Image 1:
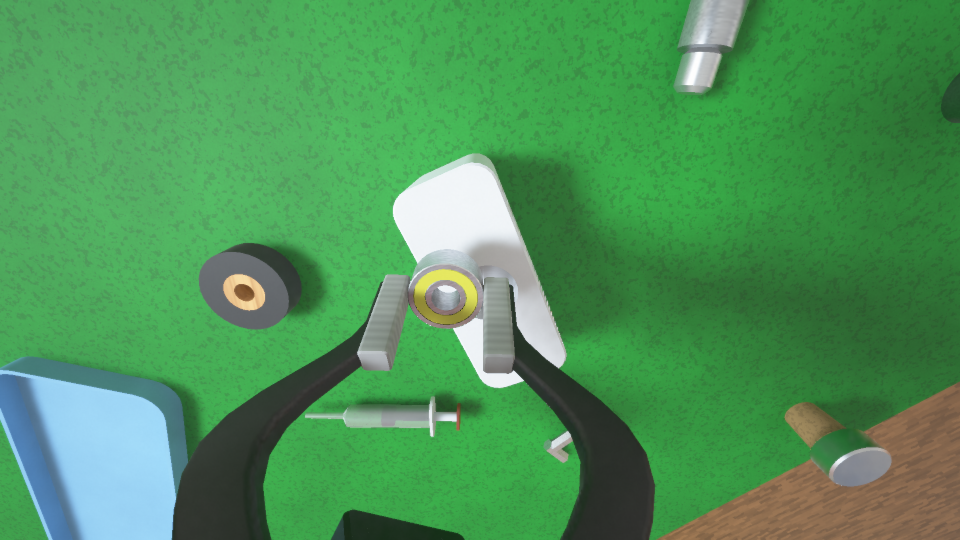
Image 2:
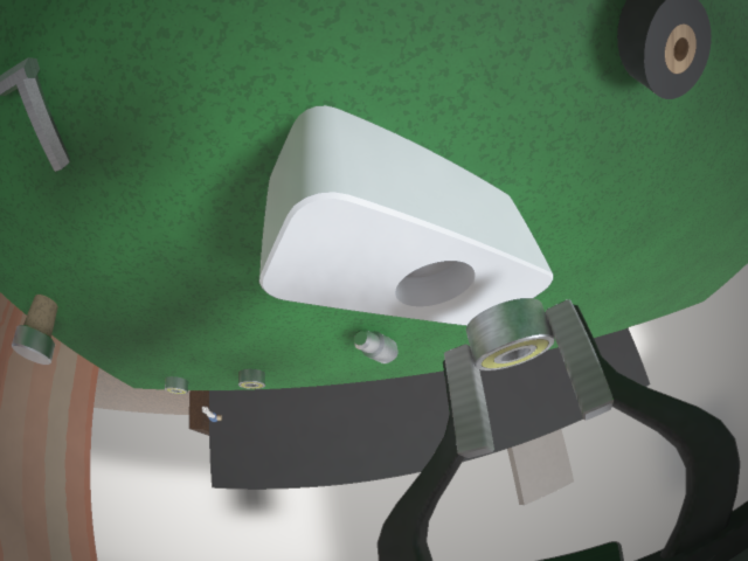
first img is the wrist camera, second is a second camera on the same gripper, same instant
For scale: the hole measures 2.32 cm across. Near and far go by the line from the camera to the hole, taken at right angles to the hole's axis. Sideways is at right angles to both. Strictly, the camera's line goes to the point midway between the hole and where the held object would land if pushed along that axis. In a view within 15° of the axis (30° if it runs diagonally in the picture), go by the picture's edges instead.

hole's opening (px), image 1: (487, 293)
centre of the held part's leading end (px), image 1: (448, 281)
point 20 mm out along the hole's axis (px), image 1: (488, 322)
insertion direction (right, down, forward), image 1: [0.01, -0.40, 0.92]
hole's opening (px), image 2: (435, 285)
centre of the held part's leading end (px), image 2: (504, 319)
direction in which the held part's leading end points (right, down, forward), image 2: [-0.10, -0.82, 0.56]
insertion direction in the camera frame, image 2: [-0.15, -0.83, 0.54]
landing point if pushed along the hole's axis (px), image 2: (489, 280)
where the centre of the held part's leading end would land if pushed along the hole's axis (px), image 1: (451, 265)

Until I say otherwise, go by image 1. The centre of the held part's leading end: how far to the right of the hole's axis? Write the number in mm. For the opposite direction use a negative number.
-14.2

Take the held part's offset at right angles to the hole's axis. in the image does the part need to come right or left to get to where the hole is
right

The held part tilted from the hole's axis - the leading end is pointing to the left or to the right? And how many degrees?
left, 2°

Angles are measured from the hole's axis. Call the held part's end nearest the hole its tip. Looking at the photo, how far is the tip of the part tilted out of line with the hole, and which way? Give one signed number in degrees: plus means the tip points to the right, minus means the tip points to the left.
-2°

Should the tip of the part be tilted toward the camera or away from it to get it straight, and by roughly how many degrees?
Away from the camera, 3°

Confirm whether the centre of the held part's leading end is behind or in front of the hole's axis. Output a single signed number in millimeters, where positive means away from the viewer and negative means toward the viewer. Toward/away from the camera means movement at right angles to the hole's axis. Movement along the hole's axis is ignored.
-10.3

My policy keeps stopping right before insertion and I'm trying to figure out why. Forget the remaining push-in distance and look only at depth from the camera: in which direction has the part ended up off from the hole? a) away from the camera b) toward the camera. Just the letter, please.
b
